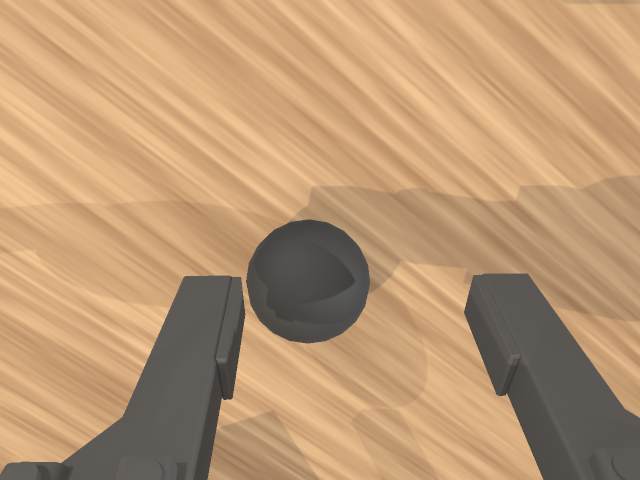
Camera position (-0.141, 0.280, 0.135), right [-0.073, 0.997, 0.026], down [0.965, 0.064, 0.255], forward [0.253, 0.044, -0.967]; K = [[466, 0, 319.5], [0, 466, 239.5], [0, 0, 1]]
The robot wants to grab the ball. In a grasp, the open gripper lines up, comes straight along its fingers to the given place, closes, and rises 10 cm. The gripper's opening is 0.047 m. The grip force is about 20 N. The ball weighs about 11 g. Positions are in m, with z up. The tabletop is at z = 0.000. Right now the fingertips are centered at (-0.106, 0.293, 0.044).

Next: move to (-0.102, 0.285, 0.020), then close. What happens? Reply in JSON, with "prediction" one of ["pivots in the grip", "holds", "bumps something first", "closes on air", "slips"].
{"prediction": "holds"}

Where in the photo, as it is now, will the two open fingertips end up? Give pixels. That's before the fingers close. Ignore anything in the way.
(226, 272) and (408, 270)
